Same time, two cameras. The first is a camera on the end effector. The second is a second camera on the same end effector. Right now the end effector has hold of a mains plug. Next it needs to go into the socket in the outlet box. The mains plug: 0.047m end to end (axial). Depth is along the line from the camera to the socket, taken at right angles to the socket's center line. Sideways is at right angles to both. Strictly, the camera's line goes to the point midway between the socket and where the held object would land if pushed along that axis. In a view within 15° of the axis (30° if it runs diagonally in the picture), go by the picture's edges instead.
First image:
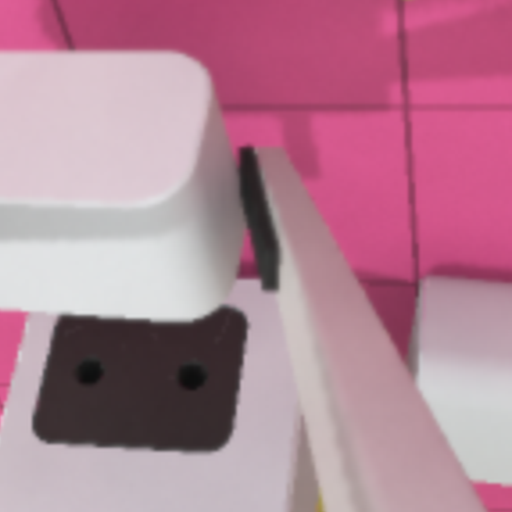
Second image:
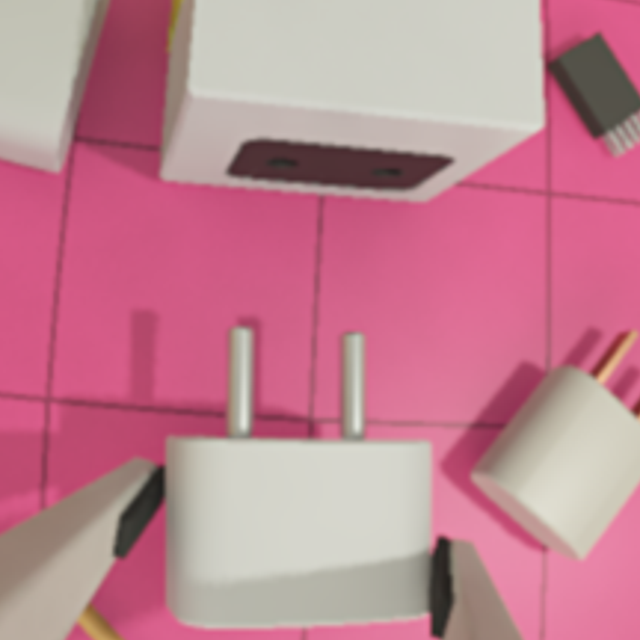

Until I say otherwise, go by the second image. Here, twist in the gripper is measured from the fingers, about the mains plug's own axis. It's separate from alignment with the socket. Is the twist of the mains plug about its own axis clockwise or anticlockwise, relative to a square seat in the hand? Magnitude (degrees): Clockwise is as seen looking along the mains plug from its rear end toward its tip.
Clockwise, 17 degrees

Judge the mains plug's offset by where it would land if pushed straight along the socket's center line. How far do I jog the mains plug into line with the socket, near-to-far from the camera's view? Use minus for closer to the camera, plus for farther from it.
+4.7 mm

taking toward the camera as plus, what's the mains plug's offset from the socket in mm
+4.7 mm

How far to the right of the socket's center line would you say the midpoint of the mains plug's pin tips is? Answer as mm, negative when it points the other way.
-5.8

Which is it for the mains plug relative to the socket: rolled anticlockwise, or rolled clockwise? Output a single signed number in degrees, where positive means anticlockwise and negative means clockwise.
-2
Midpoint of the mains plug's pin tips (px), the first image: [135, 304]
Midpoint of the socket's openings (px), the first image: [140, 373]
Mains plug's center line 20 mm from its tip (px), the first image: [102, 235]
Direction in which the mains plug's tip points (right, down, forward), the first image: [0.25, 0.56, 0.79]
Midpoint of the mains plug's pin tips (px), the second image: [297, 330]
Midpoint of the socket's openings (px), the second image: [335, 168]
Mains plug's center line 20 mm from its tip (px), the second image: [296, 452]
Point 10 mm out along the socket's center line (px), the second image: [334, 224]
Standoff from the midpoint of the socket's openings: 29.0 mm
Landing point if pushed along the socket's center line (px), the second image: [302, 160]
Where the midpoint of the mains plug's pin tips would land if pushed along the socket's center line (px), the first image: [173, 391]
